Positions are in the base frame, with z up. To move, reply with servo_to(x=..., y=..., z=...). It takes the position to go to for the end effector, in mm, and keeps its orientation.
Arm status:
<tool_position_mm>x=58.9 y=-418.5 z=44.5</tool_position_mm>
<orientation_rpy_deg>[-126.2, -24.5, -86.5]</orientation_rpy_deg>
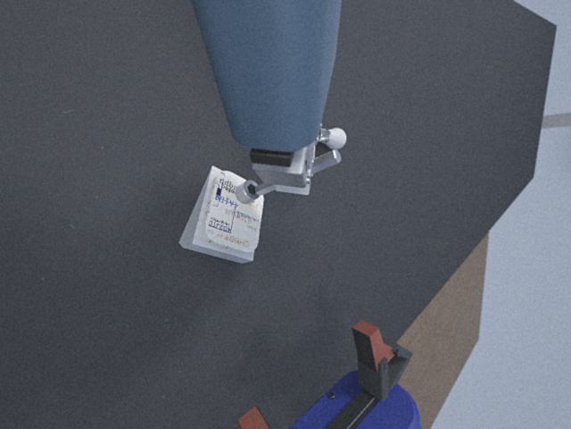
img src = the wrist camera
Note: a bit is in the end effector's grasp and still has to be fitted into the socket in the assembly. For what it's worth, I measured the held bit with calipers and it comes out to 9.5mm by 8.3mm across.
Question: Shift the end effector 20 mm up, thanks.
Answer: servo_to(x=58.9, y=-418.5, z=64.5)
